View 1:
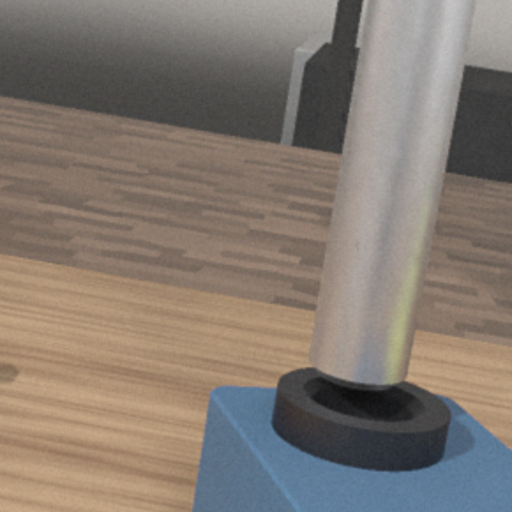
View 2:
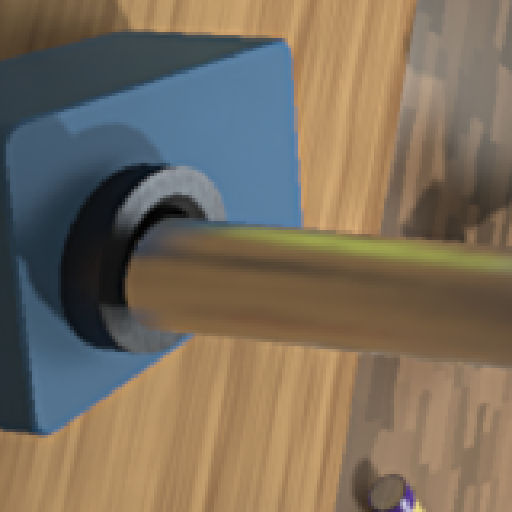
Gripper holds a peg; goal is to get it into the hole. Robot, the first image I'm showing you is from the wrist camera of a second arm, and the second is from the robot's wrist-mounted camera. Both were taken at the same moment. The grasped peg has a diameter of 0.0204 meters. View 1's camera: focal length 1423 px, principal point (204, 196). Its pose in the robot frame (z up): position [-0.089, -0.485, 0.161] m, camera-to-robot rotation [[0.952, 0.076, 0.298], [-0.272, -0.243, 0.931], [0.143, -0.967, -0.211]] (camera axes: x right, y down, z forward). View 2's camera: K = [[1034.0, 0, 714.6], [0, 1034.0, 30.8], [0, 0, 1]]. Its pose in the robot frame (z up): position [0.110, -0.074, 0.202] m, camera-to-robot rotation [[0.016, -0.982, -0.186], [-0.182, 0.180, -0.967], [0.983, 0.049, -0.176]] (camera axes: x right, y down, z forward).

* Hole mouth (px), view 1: (363, 397)
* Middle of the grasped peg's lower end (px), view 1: (355, 375)
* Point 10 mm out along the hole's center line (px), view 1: (372, 350)
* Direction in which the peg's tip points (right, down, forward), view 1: [-0.14, 0.97, 0.21]
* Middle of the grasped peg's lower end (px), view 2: (157, 271)
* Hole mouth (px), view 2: (168, 258)
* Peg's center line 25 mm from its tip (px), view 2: (280, 284)
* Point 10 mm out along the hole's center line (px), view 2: (215, 263)
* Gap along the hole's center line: 2.4 mm
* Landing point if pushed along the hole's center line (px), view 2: (145, 270)
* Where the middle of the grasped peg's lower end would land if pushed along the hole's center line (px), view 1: (353, 386)
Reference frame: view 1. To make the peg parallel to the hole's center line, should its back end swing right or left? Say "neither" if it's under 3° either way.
neither
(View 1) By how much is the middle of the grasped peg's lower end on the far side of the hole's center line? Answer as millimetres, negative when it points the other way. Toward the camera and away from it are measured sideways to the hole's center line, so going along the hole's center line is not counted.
5.6
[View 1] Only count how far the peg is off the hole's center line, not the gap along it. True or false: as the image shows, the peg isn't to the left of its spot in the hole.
False
